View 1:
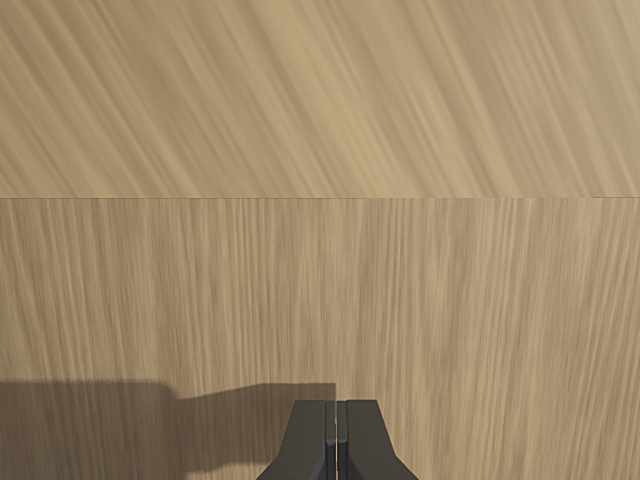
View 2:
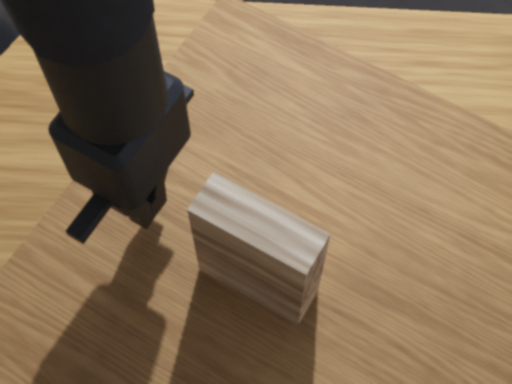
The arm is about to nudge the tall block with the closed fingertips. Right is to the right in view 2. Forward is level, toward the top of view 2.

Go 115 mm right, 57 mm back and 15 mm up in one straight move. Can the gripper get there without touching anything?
No.
